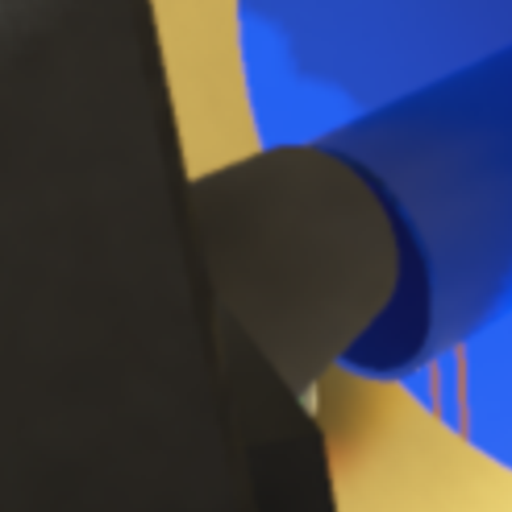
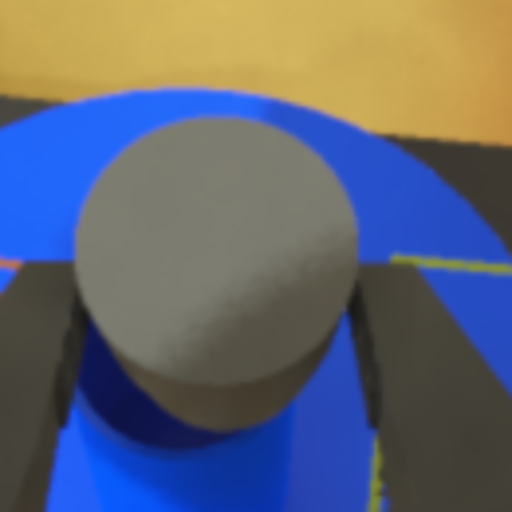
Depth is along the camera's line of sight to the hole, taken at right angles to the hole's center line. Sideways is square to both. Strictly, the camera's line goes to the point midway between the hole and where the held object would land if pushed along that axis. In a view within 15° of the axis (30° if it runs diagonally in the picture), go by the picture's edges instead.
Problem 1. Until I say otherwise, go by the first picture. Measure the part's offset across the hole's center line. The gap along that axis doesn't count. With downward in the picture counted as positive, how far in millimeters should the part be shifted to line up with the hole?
+4.8 mm
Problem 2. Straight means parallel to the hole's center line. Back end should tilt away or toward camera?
away
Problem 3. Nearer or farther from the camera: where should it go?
farther
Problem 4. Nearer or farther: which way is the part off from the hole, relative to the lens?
Nearer
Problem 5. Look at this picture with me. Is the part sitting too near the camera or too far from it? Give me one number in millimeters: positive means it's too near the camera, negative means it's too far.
+3.5 mm
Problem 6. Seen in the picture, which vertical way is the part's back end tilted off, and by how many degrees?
Down, 5°
